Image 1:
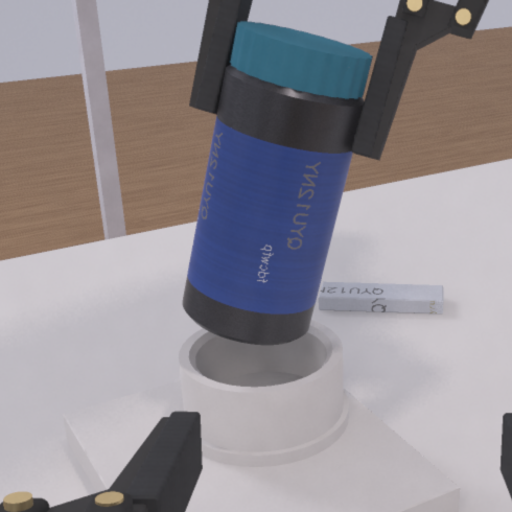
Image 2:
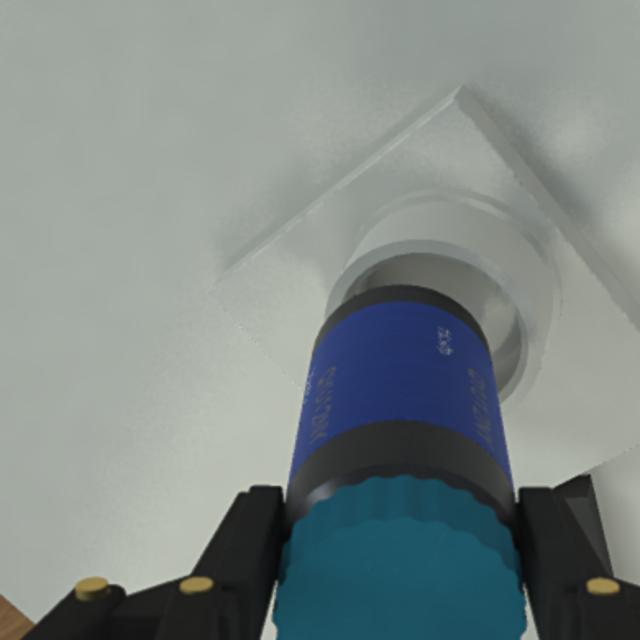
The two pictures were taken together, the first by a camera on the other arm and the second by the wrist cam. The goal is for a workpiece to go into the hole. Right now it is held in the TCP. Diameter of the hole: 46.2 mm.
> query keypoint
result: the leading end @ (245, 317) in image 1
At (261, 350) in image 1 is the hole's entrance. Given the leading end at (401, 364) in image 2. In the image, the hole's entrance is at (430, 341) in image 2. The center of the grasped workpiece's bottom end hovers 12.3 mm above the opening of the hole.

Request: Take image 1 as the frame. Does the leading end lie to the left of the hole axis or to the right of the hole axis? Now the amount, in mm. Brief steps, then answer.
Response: Leading end at (245, 317), hole at (261, 350)
Gap along the axis ≈ 12.3 mm
Pushed straight in, it lands at (247, 349)
Its miss has a component of 13.4 px left
Scale that way ≈ 2.87 px/mm
Offset = 13.4 / 2.87 = 4.7 mm
So: 4.7 mm left

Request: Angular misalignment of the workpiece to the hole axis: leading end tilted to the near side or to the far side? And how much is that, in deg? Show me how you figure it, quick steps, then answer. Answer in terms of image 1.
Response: If it were straight, the workpiece would be seen about 64° from end-on
It's seen about 66° from end-on
Its tail end leans 66 - 64 = 2° to the far side, so its leading end points to the near side
So: 2° to the near side

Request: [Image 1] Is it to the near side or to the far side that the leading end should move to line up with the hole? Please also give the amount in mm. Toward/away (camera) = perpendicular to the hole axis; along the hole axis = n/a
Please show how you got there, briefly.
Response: Image 1: leading end at (245, 317), hole at (261, 350)
Image 2: leading end at (401, 364), hole at (430, 341)
Let g be the gap along the axis, d the offset away from image 1's camera, and s the offset to the right in image 1
s ≈ -4.7 mm
In image 1 it looks 11.5 mm out along the axis: 0.88 g + 0.48 d = 11.5
In image 2 it looks 8.1 mm out along the axis: 0.55 g - 0.68 d - 0.49 s = 8.1
Solving: g = 12.3 mm, d = 1.4 mm
So: 1.4 mm to the near side

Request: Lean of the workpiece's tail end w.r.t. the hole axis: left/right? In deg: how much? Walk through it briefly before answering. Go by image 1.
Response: Leading end at (245, 317)
50 mm back along its center line: (275, 179)
If it were straight, that would be at (236, 178)
The difference has a component of 39.3 px right
At about 3.12 px/mm, that's 39.3 / 3.12 = 12.6 mm
Its tail end leans asin(12.6 / 50) = 15° that way, so its leading end points left
So: 15° right

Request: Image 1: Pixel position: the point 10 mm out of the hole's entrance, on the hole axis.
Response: (259, 324)

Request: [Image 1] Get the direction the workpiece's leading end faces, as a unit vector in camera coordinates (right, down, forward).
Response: [-0.24, 0.89, 0.38]

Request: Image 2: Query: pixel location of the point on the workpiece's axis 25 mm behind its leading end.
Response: (401, 414)

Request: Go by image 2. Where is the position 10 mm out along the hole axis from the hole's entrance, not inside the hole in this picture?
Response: (422, 361)

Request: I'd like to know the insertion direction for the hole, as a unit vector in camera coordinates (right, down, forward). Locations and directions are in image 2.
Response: [0.23, -0.53, 0.82]

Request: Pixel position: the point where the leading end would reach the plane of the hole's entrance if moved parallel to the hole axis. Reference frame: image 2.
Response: (412, 339)
